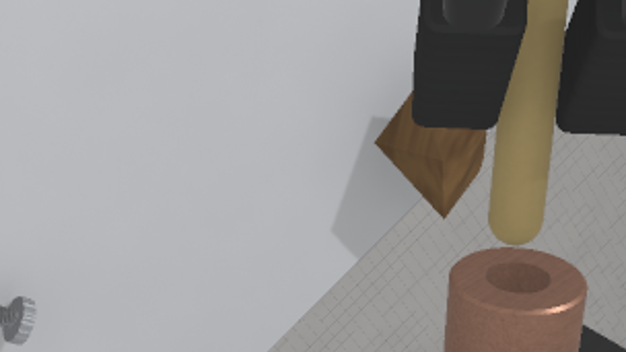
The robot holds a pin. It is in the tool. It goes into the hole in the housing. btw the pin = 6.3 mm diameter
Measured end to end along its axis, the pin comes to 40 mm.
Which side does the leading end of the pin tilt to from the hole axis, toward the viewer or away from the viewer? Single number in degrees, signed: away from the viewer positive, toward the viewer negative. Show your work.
If it were straight, the pin would be seen about 63° from end-on
It's seen about 68° from end-on
Its tail end leans 68 - 63 = 5° away from the viewer, so its leading end points toward the viewer
So: -5
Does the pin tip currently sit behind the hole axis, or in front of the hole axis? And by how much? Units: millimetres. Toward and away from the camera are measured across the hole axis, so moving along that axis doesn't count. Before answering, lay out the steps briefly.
Leading end at (513, 243), hole at (518, 277)
Gap along the axis ≈ 6.4 mm
Pushed straight in, it lands at (508, 291)
Its miss has a component of 15.4 px toward the viewer
Scale that way ≈ 4.02 px/mm
Offset = 15.4 / 4.02 = 3.8 mm
So: In front, 3.8 mm
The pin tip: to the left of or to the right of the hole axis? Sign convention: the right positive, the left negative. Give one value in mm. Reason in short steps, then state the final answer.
Leading end at (513, 243), hole at (518, 277)
Gap along the axis ≈ 6.4 mm
Pushed straight in, it lands at (508, 291)
Its miss has a component of 8.4 px to the left
Scale that way ≈ 8.51 px/mm
Offset = 8.4 / 8.51 = 1.0 mm
So: -1.0
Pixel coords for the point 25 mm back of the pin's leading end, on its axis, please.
(535, 24)
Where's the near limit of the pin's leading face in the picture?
(512, 247)
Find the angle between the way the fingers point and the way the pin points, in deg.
50°
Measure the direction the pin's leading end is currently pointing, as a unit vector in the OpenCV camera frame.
[-0.03, 0.90, 0.43]
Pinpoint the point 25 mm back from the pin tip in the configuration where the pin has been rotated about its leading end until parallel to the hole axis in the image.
(535, 29)
